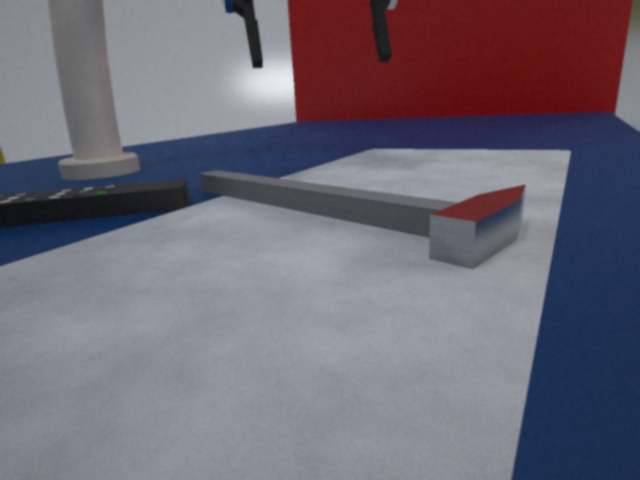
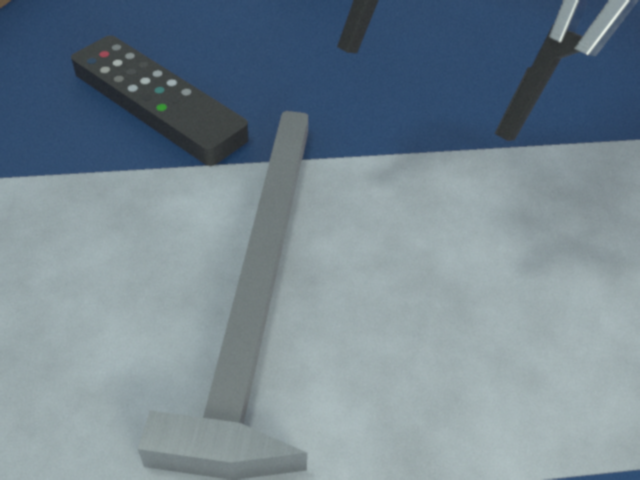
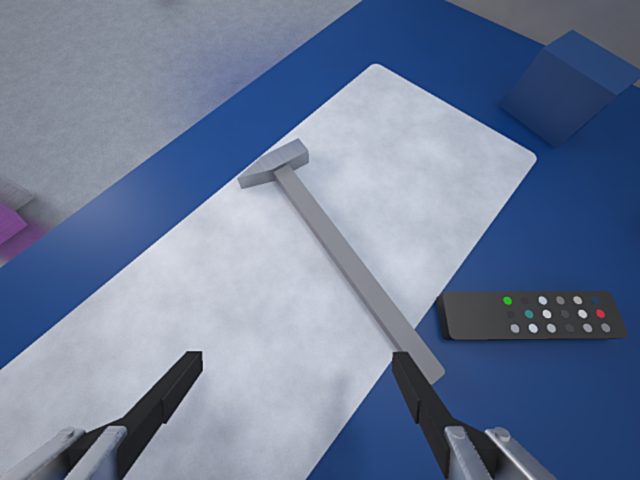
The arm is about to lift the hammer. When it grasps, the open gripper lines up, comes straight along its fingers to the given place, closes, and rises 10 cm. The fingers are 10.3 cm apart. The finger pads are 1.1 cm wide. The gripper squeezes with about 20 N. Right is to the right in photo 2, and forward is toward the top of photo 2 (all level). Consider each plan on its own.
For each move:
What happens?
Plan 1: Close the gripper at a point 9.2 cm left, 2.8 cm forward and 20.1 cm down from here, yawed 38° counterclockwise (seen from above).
A finger hits the remote on the way in.
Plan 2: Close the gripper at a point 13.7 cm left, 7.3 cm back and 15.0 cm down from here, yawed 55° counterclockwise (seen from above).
A finger hits the hammer on the way in.
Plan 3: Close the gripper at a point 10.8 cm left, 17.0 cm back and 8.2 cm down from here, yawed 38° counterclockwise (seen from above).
It slips out of the fingers as they lift.
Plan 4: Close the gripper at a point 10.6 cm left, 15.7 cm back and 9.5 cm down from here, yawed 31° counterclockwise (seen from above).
It's held firmly, and lifts cleanly.
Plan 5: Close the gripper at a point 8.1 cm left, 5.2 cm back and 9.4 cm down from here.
It swings in the fingers, since they grip too far from its center of mass.
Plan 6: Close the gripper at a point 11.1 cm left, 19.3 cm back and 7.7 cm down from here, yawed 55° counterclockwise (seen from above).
The fingers miss it, and close on air.
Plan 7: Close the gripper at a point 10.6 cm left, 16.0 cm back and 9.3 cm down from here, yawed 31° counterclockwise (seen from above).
It's held firmly, and lifts cleanly.
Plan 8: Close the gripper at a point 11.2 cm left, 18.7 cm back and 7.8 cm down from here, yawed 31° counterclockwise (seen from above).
The fingers miss it, and close on air.
